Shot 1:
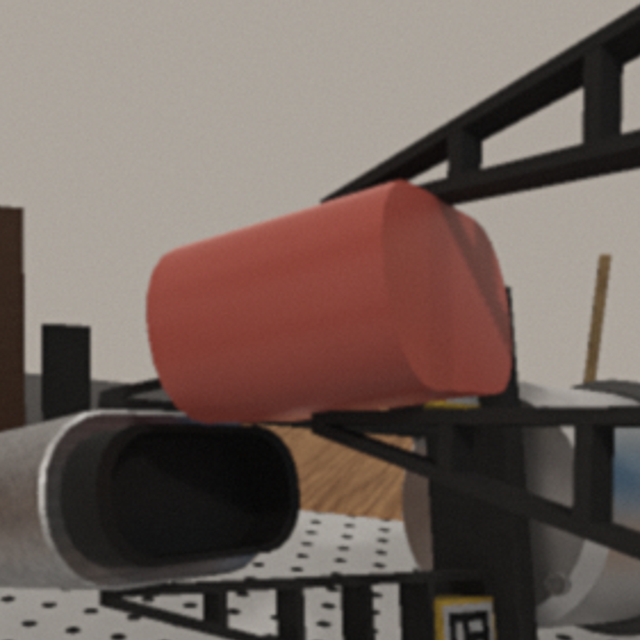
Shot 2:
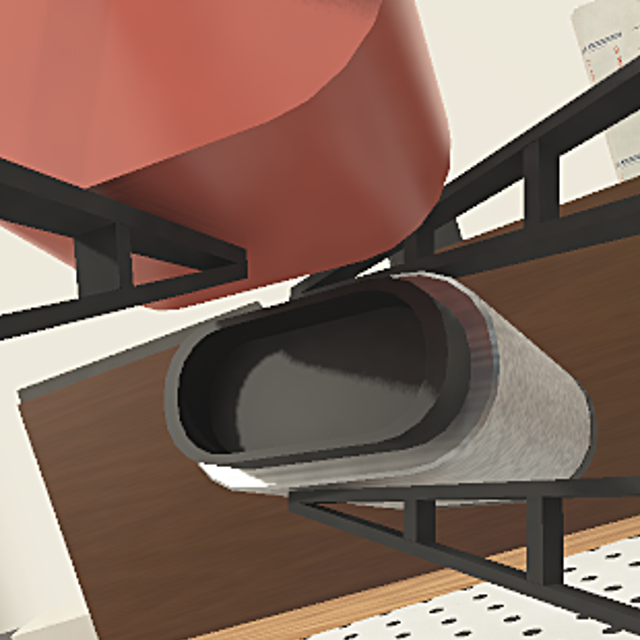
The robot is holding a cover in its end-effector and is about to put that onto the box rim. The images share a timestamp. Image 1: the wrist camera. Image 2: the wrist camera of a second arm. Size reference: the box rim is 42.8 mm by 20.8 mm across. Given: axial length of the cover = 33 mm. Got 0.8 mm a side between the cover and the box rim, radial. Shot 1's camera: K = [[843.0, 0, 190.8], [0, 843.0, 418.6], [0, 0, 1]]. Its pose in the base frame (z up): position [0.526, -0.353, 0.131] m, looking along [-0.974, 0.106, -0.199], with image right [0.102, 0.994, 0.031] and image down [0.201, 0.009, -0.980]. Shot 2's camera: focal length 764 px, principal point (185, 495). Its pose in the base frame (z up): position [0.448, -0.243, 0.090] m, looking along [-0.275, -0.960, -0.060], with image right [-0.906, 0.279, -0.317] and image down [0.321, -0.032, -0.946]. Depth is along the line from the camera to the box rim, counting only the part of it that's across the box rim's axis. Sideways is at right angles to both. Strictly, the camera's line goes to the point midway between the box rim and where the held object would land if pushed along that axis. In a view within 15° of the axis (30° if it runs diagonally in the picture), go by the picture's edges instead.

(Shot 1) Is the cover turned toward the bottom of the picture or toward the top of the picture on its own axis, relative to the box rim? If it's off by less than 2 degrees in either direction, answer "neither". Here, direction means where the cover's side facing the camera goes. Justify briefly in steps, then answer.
Across its leading end, its midline runs from (234, 261) to (252, 422)
Matched to the box rim, that would run from (236, 261) to (249, 422)
So it's rolled about 3° toward the bottom of the picture
Final answer: down
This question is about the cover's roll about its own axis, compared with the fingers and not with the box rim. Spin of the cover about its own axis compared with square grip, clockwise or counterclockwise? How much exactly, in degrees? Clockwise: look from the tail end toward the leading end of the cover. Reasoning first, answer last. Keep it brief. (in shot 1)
Across its leading end, its midline runs from (234, 261) to (252, 422)
Square in the fingers, that would run from (237, 262) to (248, 422)
So it's rolled about 4° counterclockwise
Final answer: 4 degrees counterclockwise
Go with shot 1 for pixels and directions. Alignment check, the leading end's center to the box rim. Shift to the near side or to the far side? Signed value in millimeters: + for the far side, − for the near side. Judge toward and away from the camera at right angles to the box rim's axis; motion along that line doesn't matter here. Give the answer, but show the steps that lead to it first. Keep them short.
Shot 1: leading end at (243, 341), box rim at (209, 491)
Shot 2: leading end at (259, 193), box rim at (287, 377)
Let g be the gap along the axis, d the offset away from shot 1's camera, and s the offset downward in shot 1
s ≈ -21.5 mm
In shot 1 it looks 7.4 mm out along the axis: 0.69 g + 0.72 d + 0.09 s = 7.4
In shot 2 it looks 11.6 mm out along the axis: 0.53 g - 0.68 d - 0.5 s = 11.6
Solving: g = 8.2 mm, d = 5.1 mm
Final answer: -5.1
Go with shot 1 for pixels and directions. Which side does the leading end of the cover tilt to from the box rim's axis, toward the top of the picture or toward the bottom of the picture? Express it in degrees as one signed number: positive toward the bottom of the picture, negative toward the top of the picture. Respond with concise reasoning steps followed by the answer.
Leading end at (243, 341)
30 mm back along its center line: (436, 300)
If it were straight, that would be at (415, 292)
The difference has a component of 8.8 px toward the bottom of the picture
At about 7.85 px/mm, that's 8.8 / 7.85 = 1.1 mm
Its tail end leans asin(1.1 / 30) = 2° that way, so its leading end points toward the top of the picture
Final answer: -2
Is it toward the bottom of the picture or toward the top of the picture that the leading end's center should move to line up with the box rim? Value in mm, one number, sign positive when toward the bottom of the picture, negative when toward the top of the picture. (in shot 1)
21.5
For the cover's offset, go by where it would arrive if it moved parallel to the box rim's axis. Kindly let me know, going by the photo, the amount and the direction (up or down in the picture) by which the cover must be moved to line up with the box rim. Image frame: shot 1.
Down, 21.5 mm
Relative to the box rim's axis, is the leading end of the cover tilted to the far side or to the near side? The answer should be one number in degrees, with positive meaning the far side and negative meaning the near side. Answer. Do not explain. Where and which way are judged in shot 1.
-11
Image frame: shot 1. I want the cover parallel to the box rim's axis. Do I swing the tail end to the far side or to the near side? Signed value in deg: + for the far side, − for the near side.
-11
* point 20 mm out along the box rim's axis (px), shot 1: (310, 480)
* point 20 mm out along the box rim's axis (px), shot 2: (198, 345)
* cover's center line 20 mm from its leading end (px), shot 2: (189, 112)
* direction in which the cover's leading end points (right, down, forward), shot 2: [0.45, 0.07, 0.89]
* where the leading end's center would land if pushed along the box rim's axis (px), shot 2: (291, 216)
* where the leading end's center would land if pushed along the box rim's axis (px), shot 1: (206, 351)
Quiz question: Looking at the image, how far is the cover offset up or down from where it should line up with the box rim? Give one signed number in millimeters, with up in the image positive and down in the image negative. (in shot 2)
+18.6 mm
